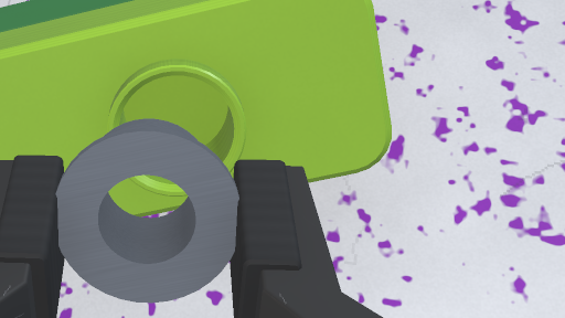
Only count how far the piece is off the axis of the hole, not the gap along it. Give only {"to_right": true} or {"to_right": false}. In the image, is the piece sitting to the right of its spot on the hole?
{"to_right": false}
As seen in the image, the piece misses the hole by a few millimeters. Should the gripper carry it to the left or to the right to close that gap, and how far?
To the right, 5 mm
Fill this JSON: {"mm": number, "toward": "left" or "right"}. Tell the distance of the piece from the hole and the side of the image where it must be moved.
{"mm": 5, "toward": "right"}
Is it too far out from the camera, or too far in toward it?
Too far in toward the camera, 3 mm.
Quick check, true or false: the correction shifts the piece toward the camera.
False
